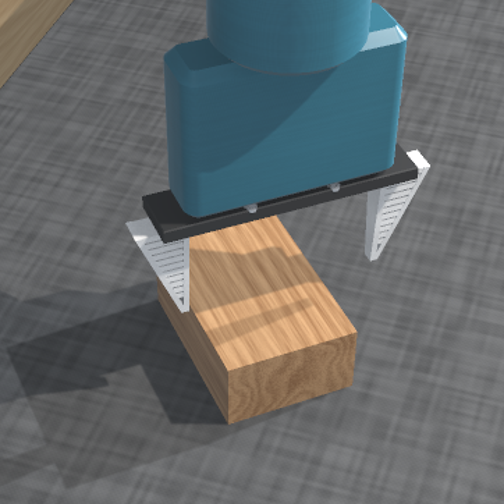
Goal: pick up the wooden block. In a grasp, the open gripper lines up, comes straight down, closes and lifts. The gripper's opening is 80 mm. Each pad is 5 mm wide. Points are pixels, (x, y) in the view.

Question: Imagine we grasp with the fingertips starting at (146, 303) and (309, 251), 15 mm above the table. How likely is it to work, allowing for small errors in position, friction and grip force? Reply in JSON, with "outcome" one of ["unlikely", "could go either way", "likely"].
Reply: {"outcome": "likely"}
